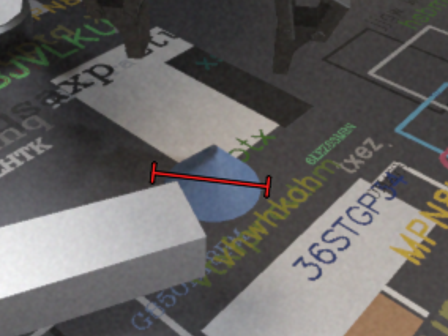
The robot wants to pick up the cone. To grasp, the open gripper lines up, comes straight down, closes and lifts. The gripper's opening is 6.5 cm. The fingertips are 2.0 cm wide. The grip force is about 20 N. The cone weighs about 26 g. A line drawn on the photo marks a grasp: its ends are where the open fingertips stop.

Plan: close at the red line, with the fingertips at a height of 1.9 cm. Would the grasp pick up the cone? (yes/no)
no
